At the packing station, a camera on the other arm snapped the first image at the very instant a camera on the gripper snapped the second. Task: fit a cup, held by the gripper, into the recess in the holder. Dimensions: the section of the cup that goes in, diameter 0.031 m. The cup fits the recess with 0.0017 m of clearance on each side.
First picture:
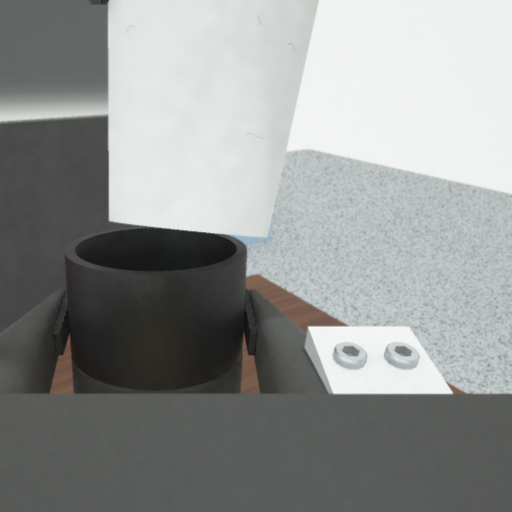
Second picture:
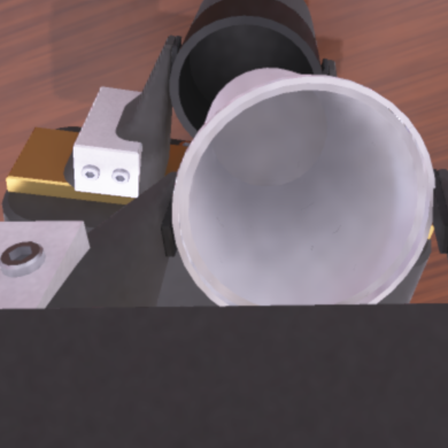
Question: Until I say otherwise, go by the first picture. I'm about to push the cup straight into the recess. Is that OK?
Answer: Not yet. Tilt the cup's rear end 5.9° left and 11.8° closer to the camera, pivoting on its leading end. Shift the cup 6.5 mm left and 7.3 mm farther from the camera. Then guide it straight in.
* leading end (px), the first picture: [188, 228]
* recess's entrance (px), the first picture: [156, 246]
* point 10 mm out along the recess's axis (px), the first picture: [155, 200]
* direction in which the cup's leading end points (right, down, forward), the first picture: [-0.10, 0.99, 0.09]
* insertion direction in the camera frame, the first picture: [0.00, 0.96, 0.29]
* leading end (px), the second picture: [269, 129]
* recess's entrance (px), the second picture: [247, 91]
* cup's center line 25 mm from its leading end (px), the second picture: [283, 157]
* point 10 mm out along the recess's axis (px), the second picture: [246, 106]
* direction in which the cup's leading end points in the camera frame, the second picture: [-0.22, -0.22, 0.95]
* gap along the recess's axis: 5.6 mm
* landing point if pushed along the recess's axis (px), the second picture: [269, 120]
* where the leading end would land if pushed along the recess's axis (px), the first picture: [187, 255]

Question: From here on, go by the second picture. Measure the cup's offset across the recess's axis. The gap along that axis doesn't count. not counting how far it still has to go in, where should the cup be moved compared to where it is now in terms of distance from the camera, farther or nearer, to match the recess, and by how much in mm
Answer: nearer, 7.7 mm

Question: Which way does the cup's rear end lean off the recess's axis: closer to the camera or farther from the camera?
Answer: closer
